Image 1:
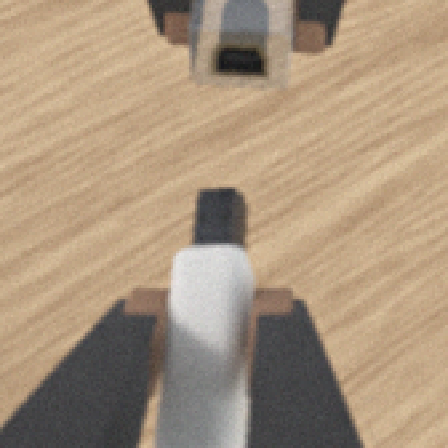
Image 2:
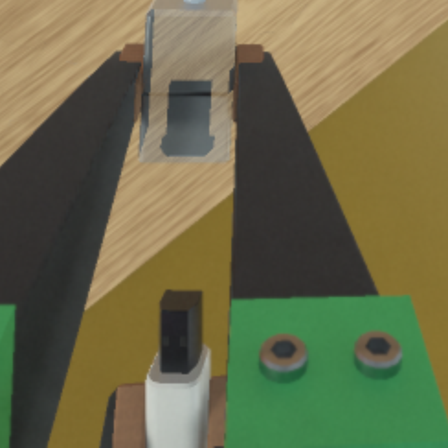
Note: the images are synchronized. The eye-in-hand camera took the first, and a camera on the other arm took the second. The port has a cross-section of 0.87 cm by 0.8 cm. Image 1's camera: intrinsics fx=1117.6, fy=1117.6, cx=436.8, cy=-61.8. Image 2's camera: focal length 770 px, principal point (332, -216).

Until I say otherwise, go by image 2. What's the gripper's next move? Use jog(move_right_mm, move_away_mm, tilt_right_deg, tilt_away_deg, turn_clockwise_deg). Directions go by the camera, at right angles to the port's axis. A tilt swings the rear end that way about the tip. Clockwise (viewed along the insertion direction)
jog(0.0, 2.2, -3, 2, 10)
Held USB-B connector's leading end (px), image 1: (220, 198)
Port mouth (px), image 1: (239, 60)
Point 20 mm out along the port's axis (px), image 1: (227, 154)
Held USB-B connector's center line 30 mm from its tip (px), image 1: (205, 380)
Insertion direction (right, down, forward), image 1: [-0.01, -0.72, 0.69]
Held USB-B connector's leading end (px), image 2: (179, 300)
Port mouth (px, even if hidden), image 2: (187, 145)
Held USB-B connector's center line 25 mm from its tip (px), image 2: (178, 429)
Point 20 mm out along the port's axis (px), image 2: (182, 243)
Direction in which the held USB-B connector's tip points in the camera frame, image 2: [-0.01, -1.00, 0.06]
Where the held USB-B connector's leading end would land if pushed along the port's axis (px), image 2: (187, 149)
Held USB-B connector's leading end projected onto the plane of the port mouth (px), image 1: (240, 53)
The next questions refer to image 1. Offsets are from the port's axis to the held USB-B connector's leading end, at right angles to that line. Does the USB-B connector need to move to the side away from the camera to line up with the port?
Yes
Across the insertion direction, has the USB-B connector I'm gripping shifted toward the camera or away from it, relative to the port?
It has shifted toward the camera.
